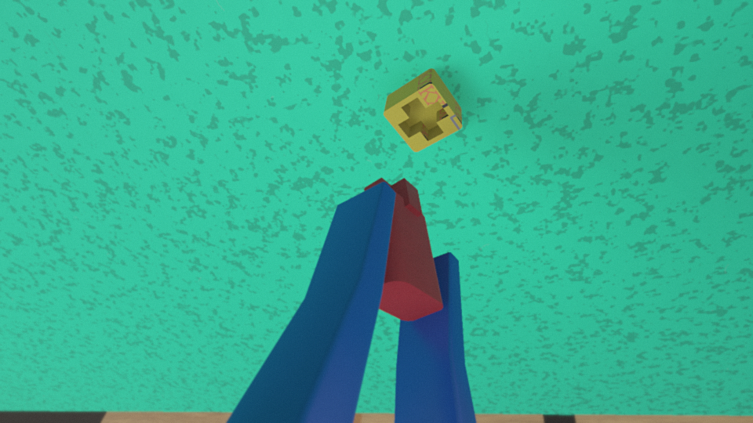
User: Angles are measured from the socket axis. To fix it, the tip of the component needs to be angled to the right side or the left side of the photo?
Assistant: It needs to be angled to the right side.
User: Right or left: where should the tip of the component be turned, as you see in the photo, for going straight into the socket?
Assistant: right
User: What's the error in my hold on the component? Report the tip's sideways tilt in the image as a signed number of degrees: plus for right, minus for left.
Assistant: -12°
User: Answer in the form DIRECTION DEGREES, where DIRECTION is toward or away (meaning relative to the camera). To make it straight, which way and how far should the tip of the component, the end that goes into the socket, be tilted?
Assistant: away 6
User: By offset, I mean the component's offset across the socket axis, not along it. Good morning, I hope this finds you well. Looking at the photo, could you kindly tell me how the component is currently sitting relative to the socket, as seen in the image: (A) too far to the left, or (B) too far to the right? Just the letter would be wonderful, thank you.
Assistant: A
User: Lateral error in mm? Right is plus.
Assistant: -8 mm
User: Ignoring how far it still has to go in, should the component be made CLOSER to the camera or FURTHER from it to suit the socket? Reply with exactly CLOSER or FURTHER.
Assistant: CLOSER
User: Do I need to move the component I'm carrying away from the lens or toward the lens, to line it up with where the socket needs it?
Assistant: I need to move it toward the lens.
